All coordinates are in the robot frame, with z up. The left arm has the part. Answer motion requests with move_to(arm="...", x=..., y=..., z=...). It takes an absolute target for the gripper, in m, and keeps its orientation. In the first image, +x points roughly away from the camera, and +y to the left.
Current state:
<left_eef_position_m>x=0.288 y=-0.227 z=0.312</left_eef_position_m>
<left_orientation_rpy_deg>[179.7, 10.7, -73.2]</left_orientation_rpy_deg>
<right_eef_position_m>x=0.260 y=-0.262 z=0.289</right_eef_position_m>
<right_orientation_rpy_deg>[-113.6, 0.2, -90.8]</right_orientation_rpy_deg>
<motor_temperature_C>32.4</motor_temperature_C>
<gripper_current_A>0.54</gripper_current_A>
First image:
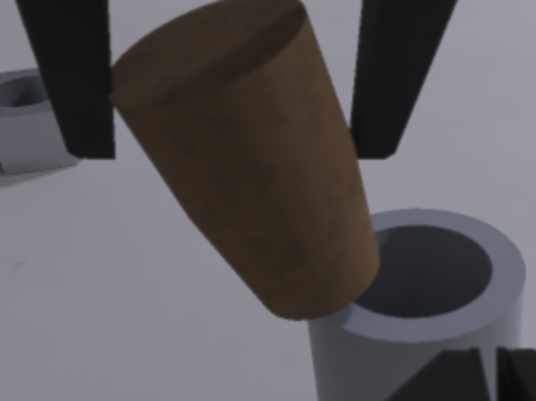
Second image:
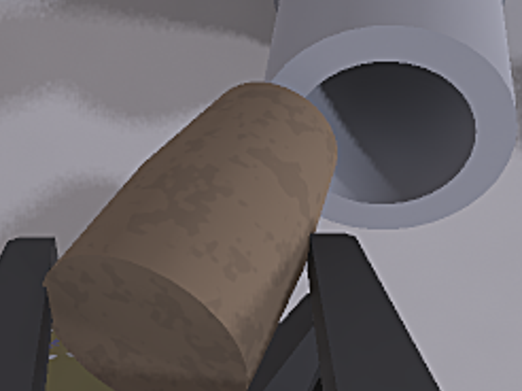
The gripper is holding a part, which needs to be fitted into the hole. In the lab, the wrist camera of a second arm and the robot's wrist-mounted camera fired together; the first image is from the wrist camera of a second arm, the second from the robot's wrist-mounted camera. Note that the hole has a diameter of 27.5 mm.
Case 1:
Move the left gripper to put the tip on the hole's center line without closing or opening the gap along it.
move_to(arm="left", x=0.293, y=-0.243, z=0.312)
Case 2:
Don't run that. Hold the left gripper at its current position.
move_to(arm="left", x=0.288, y=-0.227, z=0.312)
